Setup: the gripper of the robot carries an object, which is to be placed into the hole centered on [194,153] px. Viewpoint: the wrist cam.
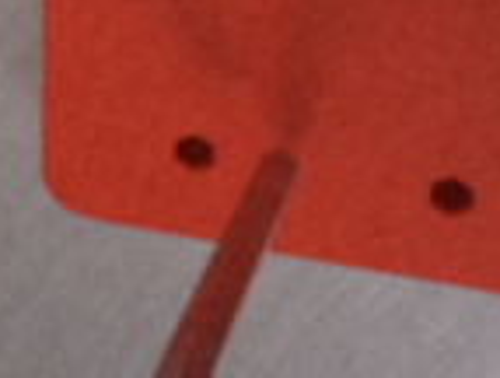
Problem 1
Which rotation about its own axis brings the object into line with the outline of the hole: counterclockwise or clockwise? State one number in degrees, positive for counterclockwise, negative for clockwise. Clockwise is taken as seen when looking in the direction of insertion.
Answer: 7
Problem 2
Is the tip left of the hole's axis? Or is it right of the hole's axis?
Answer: Right
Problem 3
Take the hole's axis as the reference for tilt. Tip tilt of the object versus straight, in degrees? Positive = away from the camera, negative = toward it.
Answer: +24°
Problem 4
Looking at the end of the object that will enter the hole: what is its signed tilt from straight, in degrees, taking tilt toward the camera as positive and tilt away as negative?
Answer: -24°
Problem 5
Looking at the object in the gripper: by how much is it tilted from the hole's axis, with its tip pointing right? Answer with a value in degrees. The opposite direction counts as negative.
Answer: 7
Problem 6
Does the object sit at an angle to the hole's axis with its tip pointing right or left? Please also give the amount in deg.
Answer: Right, 7 degrees
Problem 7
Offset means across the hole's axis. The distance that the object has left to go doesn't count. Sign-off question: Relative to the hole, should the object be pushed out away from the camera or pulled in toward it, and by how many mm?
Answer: Out away from the camera, 2.9 mm
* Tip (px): x=279, y=168
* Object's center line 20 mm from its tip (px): x=236, y=263
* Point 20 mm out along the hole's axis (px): x=159, y=369
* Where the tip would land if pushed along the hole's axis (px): x=281, y=139
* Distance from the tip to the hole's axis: 6.7 mm
